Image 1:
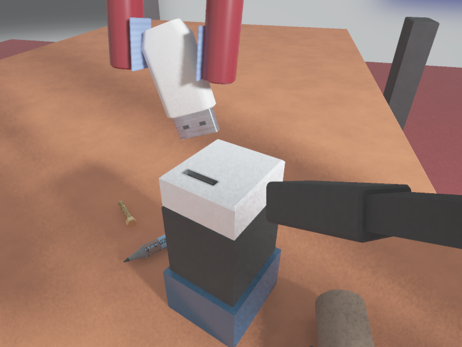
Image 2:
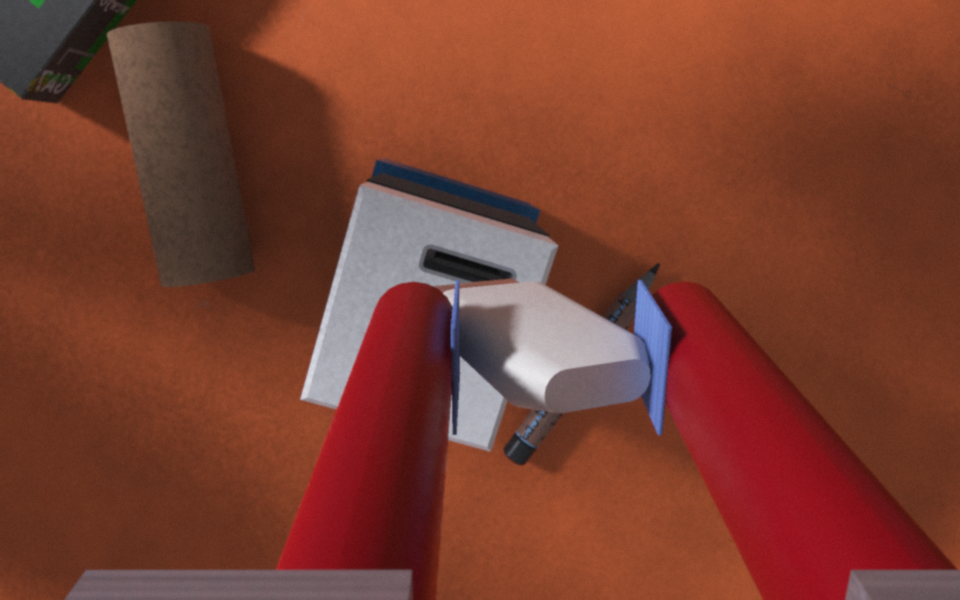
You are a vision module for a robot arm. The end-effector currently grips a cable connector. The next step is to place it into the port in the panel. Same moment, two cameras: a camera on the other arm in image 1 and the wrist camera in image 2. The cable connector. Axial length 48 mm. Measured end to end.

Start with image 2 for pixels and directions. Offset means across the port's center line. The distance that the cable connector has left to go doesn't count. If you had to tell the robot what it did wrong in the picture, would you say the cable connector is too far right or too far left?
I'd say it's too far left.
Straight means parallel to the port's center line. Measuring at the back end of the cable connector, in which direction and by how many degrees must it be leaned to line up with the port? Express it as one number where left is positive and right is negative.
+20°
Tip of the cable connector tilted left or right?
Left
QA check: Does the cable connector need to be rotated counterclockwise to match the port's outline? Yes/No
No
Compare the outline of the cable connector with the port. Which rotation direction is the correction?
Clockwise
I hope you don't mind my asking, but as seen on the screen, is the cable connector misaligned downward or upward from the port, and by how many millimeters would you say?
Downward, 0.7 mm
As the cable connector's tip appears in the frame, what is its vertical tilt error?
Tip tilted up
